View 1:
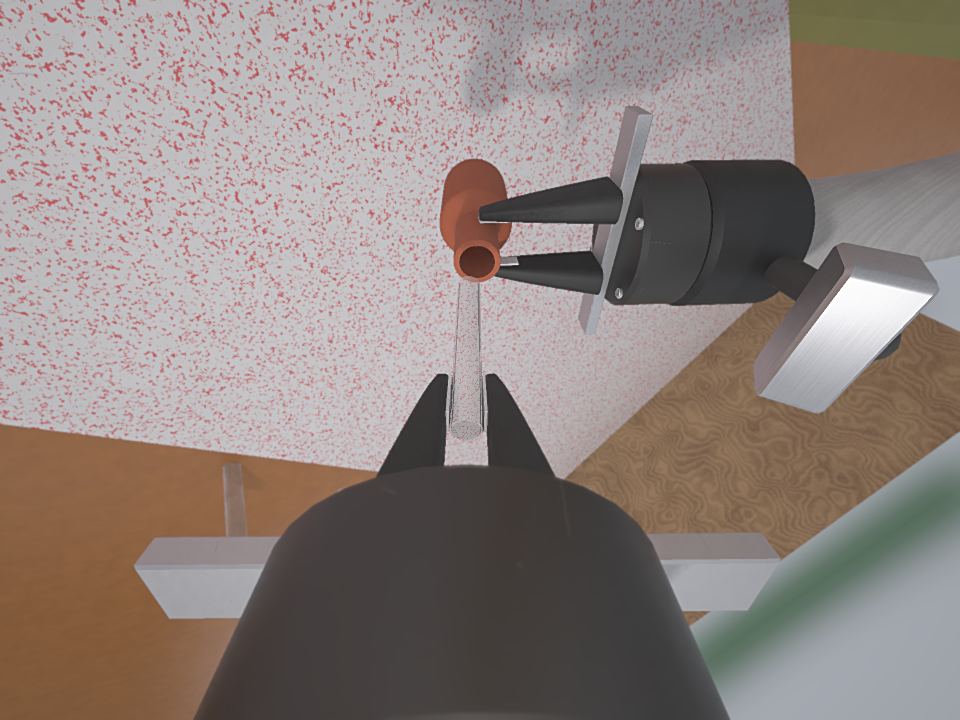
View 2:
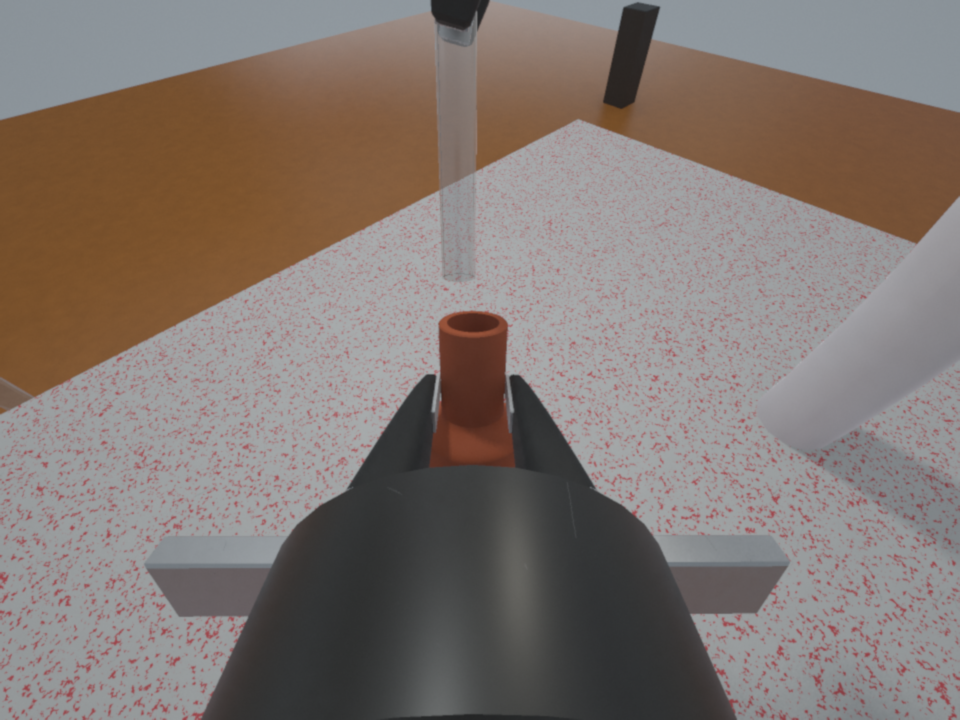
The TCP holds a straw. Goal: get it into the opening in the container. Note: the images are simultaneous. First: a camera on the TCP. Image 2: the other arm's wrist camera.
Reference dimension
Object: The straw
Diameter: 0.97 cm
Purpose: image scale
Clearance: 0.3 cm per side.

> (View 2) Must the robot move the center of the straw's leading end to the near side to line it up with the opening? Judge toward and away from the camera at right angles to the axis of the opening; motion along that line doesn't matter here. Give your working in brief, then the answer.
View 2: leading end at [458, 277], opening at [473, 322]
View 1: leading end at [468, 286], opening at [477, 262]
Let g be the gap along the axis, d the offset away from view 2's camera, and s the offset to the right in view 2
s ≈ -4.2 mm
In view 2 it looks 13.0 mm out along the axis: 0.93 g + 0.37 d + 0.01 s = 13.0
In view 1 it looks -3.8 mm across the axis (right is positive): -1.0 d + 0.02 s = -3.8
Solving: g = 12.5 mm, d = 3.7 mm
=> Yes
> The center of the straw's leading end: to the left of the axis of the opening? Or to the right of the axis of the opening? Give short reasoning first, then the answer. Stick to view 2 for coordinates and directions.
Leading end at [458, 277], opening at [473, 322]
Gap along the axis ≈ 12.5 mm
Pushed straight in, it lands at [459, 317]
Its miss has a component of 13.8 px left
Scale that way ≈ 3.3 px/mm
Offset = 13.8 / 3.3 = 4.2 mm
=> Left
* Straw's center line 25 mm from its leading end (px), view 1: [468, 321]
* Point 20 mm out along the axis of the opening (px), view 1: [477, 286]
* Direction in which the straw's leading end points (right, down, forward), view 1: [-0.01, -0.68, 0.74]
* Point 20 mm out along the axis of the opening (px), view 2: [473, 254]
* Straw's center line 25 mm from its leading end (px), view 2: [457, 184]
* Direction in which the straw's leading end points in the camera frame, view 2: [-0.01, 0.90, 0.44]
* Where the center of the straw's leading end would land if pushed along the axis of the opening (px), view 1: [468, 271]
